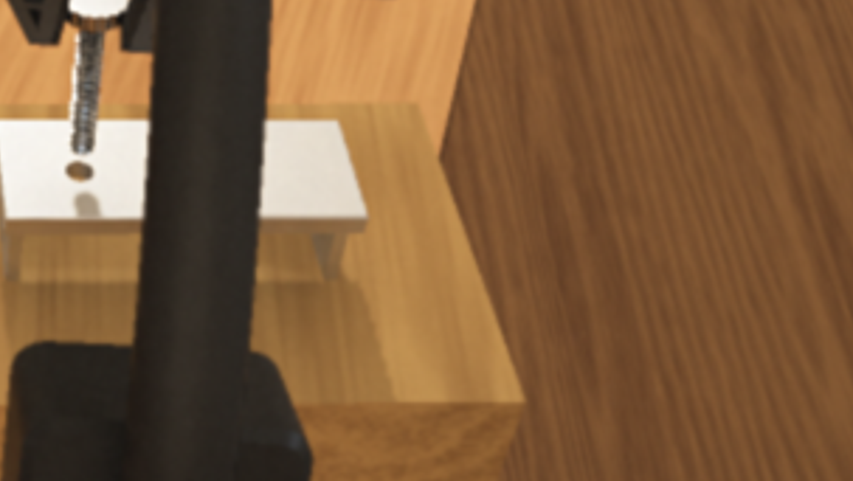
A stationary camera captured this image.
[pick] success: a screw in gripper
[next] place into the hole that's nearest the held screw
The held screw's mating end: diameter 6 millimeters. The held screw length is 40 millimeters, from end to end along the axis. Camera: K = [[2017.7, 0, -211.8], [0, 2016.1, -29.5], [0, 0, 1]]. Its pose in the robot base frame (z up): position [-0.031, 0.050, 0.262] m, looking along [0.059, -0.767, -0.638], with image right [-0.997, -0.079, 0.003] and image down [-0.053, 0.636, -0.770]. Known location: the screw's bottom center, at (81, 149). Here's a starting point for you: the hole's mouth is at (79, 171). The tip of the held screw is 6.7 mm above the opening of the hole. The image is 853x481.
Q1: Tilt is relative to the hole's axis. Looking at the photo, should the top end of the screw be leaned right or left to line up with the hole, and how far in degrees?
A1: Right, 2°
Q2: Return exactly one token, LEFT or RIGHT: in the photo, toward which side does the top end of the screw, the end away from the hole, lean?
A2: LEFT
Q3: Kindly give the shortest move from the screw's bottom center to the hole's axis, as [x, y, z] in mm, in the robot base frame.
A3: [-0.1, 0.3, 0.0]
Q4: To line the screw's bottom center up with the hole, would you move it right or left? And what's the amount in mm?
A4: 0 mm
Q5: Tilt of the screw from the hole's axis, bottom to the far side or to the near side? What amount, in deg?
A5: Near side, 9°
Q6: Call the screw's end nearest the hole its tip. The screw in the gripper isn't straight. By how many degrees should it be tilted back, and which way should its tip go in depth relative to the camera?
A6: 9°, tip away from the camera
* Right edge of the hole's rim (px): (94, 173)
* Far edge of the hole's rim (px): (80, 160)
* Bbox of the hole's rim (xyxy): [64, 160, 94, 182]
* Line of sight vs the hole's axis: 45°
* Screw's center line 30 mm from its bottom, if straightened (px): (95, 49)
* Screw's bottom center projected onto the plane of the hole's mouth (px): (78, 170)
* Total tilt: 9°
